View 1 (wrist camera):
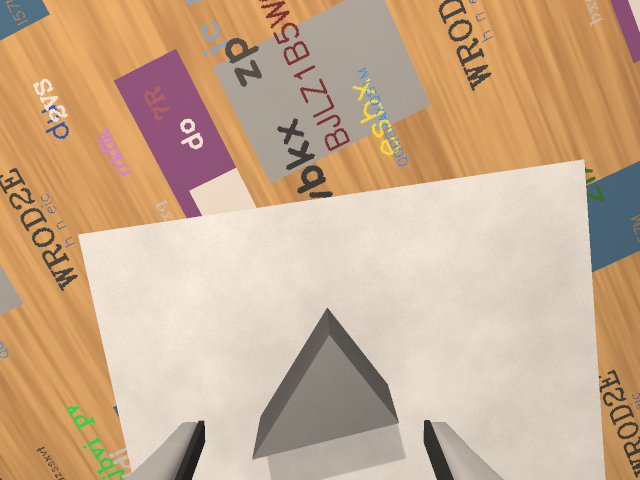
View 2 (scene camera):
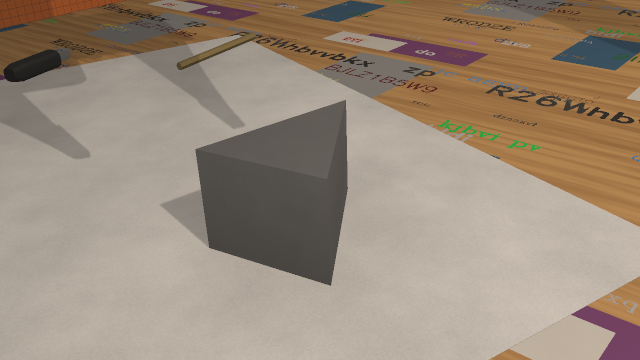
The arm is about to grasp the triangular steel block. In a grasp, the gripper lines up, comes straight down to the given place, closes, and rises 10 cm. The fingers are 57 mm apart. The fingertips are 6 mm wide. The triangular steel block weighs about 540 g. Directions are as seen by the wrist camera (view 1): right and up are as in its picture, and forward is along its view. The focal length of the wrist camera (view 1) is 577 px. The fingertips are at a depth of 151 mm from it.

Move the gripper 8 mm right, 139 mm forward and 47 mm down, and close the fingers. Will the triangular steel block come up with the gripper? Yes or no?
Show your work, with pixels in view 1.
Open fingertips: (276, 432) and (389, 432)
Their height above the table: 14 mm
Way in: a finger hits the triangular steel block at (261, 456).
Answer: No

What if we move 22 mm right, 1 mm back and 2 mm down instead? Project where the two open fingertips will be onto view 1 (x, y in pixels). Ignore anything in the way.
(288, 438) and (507, 438)

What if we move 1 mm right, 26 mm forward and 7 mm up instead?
(226, 380) and (411, 380)

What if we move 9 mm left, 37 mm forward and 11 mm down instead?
(199, 426) and (374, 426)

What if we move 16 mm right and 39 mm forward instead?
(277, 391) and (451, 391)

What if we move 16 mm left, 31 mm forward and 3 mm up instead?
(174, 389) and (355, 389)
